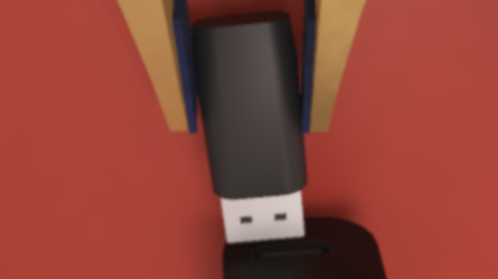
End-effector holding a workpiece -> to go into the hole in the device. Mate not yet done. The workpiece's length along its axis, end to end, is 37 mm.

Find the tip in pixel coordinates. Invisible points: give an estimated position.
[266, 235]

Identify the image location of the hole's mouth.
[291, 249]

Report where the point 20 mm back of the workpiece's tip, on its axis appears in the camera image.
[253, 125]

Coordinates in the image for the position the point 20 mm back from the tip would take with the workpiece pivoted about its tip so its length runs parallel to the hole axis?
[259, 132]

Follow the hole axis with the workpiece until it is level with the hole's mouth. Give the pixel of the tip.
[266, 248]

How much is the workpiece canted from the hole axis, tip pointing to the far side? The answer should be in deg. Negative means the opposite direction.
-9

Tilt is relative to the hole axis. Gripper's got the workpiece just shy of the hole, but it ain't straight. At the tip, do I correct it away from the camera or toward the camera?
Away

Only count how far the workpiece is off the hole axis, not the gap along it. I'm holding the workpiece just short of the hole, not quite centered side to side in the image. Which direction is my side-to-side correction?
Rightward.

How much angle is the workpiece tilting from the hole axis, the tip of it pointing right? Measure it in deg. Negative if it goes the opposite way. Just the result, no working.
3

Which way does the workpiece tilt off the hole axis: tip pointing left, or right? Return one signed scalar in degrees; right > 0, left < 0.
3

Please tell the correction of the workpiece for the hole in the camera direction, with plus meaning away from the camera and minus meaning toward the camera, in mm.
-0.8 mm

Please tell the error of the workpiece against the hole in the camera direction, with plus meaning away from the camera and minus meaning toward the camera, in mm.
+0.8 mm

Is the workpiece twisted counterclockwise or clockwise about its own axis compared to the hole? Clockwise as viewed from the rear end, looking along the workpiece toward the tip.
clockwise

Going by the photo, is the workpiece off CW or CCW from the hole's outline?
It's off 3° CW.

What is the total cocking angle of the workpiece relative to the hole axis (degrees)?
9
